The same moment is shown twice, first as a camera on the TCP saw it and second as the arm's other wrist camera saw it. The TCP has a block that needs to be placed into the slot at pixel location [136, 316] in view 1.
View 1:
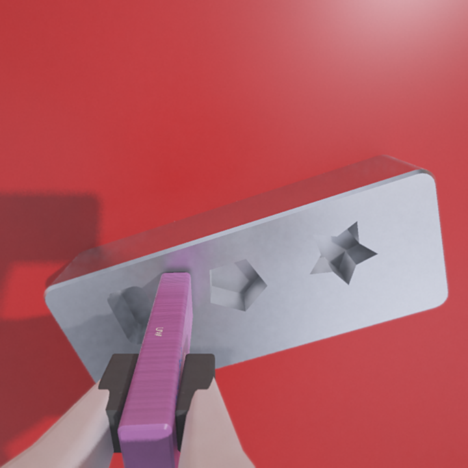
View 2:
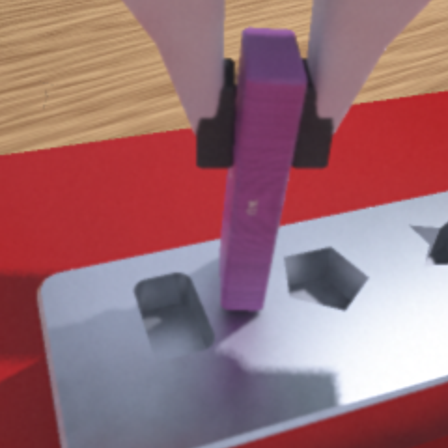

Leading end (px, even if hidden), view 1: (177, 296)
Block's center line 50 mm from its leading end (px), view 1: (149, 454)
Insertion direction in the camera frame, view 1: [-0.03, -0.36, 0.93]
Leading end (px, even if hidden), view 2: (240, 279)
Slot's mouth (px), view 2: (172, 312)
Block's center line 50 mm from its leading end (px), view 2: (271, 61)
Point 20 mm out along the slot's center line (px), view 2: (171, 240)
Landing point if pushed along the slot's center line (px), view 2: (239, 283)
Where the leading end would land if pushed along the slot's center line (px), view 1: (178, 293)

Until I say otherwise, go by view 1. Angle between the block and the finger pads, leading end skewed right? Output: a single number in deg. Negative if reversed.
-3

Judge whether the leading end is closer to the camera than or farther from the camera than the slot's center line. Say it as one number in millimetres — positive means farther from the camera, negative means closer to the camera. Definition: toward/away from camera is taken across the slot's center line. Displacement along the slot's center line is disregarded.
-12.2

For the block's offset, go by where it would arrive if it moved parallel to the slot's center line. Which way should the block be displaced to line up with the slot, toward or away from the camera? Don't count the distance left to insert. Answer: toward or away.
away

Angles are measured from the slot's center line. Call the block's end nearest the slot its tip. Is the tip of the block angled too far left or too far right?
Too far left

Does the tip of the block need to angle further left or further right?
Further right

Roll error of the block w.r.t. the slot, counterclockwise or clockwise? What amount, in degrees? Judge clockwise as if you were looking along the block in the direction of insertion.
Clockwise, 18 degrees

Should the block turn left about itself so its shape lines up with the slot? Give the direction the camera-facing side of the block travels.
Yes

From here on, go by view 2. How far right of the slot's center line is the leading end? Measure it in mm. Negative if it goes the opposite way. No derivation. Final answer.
+13.5
